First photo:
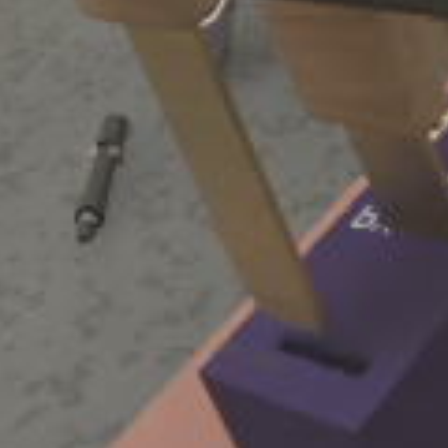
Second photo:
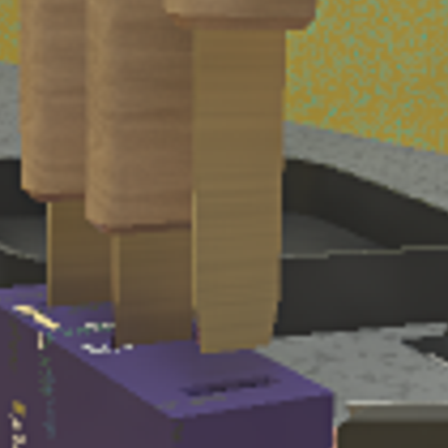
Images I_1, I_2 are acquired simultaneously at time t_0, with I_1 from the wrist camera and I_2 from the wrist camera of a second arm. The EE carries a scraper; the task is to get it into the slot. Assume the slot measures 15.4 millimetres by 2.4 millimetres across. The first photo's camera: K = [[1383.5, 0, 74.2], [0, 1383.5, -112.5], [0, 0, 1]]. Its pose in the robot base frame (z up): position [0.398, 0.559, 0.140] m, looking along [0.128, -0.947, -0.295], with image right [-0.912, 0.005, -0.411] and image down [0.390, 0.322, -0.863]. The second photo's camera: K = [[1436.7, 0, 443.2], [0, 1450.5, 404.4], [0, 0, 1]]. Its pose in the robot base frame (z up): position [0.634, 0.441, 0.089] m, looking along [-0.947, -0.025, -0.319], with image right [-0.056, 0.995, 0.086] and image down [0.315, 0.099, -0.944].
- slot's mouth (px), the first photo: x=319, y=352
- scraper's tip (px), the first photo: x=292, y=323
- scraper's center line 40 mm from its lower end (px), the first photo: x=181, y=73
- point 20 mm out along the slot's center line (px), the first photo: x=265, y=236
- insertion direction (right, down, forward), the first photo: [0.41, 0.86, 0.30]
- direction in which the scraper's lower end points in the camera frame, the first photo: [0.39, 0.88, 0.27]
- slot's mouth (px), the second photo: x=230, y=385
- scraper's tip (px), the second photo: x=235, y=349
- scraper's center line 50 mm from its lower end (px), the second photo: x=241, y=19
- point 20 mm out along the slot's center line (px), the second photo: x=235, y=262
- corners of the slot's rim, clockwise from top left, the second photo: x=184, y=389, x=268, y=377, x=275, y=381, x=191, y=394
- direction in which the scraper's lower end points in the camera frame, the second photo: [-0.06, 0.95, 0.30]
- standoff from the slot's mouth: 6.5 mm
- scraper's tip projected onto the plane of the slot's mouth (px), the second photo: x=234, y=389
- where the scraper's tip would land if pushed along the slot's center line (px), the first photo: x=310, y=360
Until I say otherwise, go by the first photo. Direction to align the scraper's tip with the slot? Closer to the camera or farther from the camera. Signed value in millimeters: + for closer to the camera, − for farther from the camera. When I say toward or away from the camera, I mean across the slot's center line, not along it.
-0.6
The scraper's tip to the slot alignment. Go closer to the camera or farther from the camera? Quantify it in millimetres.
farther, 0.6 mm
